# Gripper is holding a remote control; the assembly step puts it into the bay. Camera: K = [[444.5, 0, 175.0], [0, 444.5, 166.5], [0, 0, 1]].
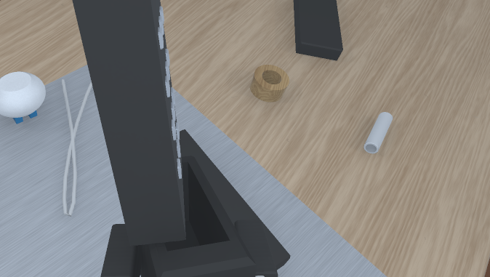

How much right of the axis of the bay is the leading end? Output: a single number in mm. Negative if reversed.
-6.1
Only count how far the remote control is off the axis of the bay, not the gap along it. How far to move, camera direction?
1.0 mm away from the camera.
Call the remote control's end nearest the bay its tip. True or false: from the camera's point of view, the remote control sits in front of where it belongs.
True
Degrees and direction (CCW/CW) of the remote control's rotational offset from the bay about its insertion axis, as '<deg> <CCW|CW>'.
12 CW
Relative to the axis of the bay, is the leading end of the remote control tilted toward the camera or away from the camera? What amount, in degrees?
away, 2 deg
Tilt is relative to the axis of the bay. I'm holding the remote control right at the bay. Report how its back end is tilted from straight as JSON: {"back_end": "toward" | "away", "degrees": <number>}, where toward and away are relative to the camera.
{"back_end": "toward", "degrees": 2}
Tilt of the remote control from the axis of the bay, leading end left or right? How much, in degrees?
right, 5 deg
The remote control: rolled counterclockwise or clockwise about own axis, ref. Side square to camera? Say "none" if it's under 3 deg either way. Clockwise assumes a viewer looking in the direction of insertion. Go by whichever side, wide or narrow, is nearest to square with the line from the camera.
clockwise
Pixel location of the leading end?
[159, 197]
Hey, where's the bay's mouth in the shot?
[179, 199]
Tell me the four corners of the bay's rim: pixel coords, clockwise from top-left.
[140, 168], [187, 161], [230, 240], [167, 251]
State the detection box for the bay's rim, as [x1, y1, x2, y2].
[140, 161, 230, 251]
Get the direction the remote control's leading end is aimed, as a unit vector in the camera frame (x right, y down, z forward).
[0.12, 0.84, 0.52]
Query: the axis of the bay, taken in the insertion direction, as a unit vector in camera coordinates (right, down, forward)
[0.03, 0.87, 0.48]
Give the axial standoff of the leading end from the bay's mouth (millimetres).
1.7 mm
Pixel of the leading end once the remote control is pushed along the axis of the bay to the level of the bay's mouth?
[160, 202]
